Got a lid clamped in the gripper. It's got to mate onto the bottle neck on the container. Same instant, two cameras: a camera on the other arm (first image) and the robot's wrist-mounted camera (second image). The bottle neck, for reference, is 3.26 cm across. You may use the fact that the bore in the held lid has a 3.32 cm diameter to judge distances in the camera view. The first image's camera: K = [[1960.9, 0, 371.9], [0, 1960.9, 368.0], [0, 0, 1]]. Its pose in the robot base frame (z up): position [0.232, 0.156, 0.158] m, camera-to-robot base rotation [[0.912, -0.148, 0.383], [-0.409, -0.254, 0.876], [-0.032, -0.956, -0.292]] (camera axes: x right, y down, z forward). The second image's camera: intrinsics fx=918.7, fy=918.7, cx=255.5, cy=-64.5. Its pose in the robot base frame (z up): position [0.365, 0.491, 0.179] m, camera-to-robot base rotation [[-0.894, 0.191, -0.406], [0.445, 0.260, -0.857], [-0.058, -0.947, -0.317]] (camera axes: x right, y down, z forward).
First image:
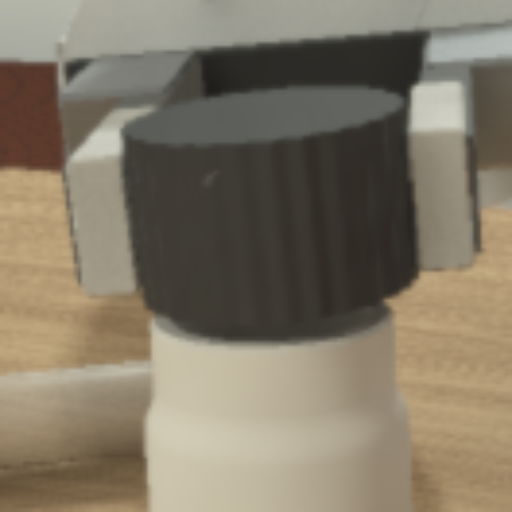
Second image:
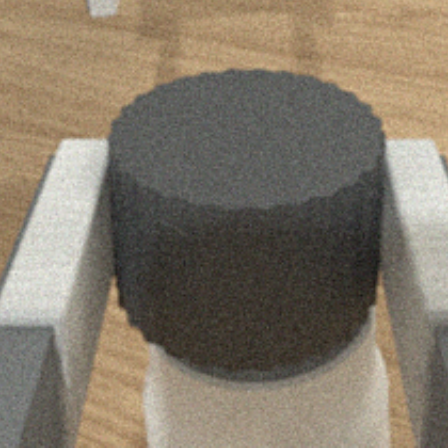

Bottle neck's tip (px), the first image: (272, 313)
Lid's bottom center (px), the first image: (281, 285)
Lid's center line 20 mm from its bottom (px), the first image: (265, 137)
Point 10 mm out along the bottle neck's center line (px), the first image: (268, 240)
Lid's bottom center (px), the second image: (247, 273)
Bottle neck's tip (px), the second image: (259, 297)
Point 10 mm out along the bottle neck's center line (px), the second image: (255, 238)
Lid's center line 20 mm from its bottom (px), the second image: (246, 148)
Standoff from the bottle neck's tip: 3.9 mm
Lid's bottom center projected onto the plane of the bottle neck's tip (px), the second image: (249, 296)
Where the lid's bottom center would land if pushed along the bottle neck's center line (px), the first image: (283, 313)
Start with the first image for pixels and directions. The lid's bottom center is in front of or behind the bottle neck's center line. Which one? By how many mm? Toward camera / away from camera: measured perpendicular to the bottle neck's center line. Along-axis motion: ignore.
In front, 0.3 mm
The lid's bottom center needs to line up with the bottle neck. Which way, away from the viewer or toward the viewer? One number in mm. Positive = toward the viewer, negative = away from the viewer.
-0.3
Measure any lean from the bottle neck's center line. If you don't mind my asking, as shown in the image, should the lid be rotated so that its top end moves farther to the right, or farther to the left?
Its top end should move 3° farther to the right.
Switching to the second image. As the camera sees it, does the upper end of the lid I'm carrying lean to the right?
Yes
